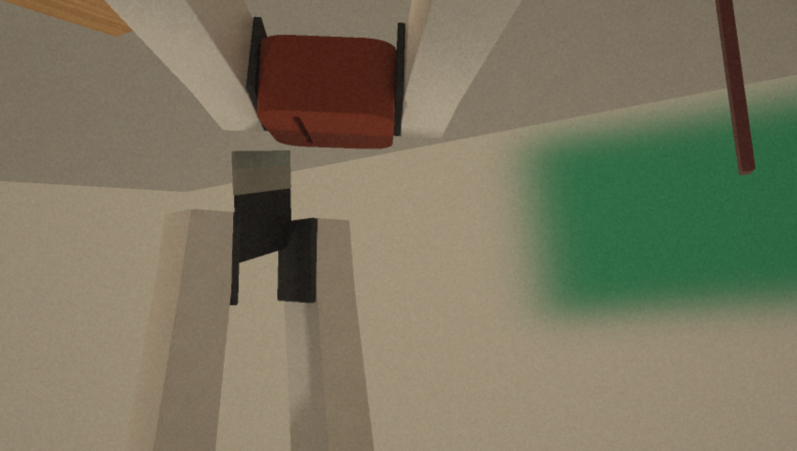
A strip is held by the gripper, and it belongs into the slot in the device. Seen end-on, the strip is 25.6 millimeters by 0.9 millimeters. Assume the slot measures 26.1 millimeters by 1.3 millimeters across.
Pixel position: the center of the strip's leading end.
(263, 150)
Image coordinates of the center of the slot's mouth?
(303, 131)
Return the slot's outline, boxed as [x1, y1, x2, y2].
[292, 116, 313, 143]
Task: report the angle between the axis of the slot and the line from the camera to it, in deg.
77°
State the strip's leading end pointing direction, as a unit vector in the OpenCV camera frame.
[0.00, -0.99, -0.13]
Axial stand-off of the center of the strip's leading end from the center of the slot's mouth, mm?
2.8 mm
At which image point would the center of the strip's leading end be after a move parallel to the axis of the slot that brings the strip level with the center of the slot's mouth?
(263, 139)
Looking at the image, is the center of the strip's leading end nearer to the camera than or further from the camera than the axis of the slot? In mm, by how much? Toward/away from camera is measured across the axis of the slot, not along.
further, 11.9 mm
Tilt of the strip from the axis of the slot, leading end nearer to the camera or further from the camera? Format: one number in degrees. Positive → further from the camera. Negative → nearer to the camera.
-11
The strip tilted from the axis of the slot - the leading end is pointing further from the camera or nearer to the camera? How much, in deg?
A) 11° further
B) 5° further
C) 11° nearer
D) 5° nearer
C
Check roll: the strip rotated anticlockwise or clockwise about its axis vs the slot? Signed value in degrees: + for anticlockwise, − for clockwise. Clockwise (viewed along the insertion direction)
20
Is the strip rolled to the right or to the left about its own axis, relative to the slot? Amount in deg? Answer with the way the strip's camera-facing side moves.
left, 20°
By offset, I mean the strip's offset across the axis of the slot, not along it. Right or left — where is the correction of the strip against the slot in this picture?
Right
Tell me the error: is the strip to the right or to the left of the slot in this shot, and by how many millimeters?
To the left, 9.3 millimeters
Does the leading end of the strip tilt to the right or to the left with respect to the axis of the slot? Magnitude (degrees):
left, 4°
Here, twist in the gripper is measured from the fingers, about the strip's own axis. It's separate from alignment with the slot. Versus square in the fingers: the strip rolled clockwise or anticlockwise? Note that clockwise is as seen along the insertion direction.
clockwise
